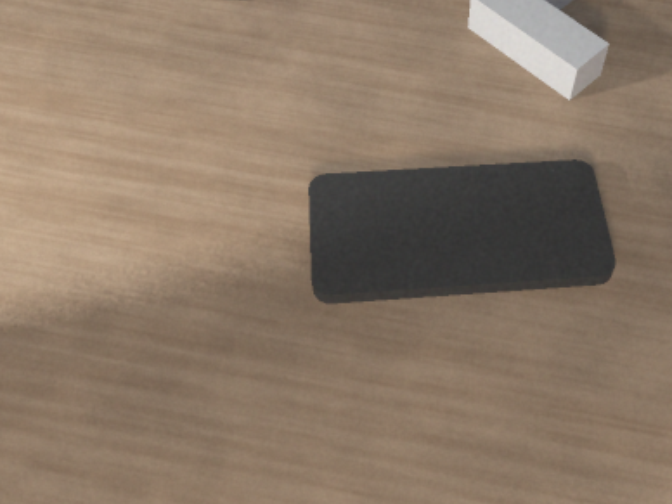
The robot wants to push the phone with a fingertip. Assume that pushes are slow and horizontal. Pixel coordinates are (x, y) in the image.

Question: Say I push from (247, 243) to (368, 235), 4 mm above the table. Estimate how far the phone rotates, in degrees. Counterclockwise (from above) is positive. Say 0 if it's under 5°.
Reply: 0
